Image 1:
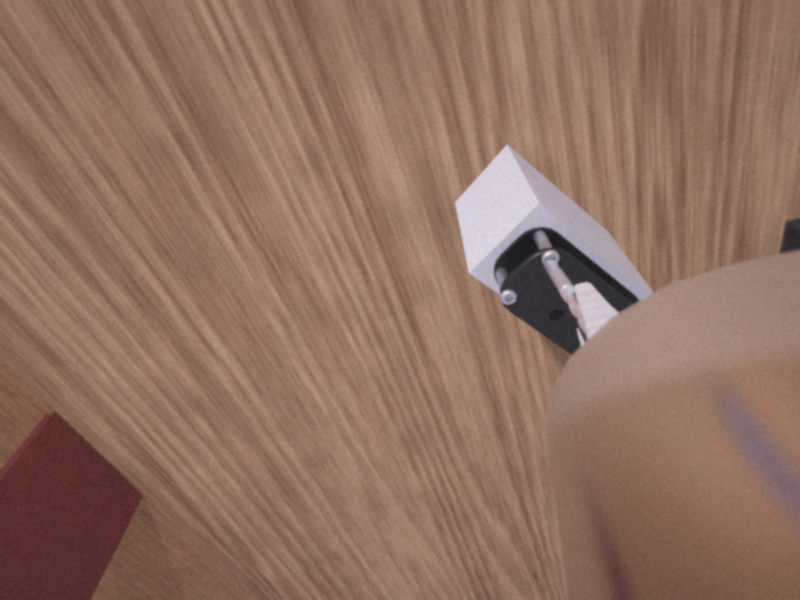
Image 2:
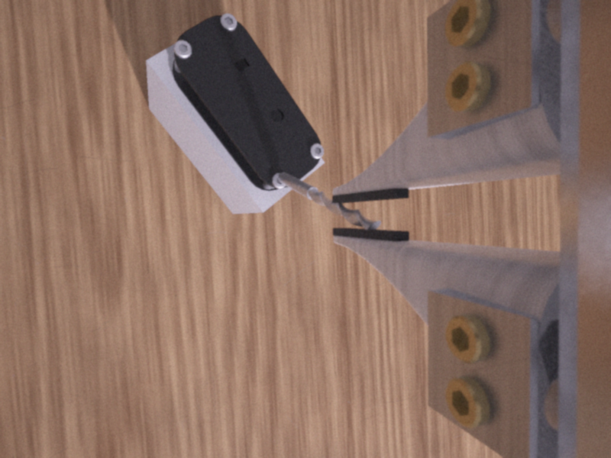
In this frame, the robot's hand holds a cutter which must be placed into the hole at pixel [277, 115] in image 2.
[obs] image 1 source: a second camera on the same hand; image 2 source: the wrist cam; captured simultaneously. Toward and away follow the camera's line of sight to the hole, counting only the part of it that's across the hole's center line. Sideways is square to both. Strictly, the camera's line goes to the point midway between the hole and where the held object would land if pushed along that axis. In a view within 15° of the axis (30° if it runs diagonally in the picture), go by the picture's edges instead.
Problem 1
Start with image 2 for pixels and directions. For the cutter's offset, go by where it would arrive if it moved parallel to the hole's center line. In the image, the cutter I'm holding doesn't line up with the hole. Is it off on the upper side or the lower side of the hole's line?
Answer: lower
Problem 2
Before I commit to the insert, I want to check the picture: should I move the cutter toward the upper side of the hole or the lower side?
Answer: Move it toward the upper side in the picture.
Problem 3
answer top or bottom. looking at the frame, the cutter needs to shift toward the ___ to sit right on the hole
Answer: top
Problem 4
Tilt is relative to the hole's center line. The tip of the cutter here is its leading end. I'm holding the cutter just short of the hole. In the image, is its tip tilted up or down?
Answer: Up
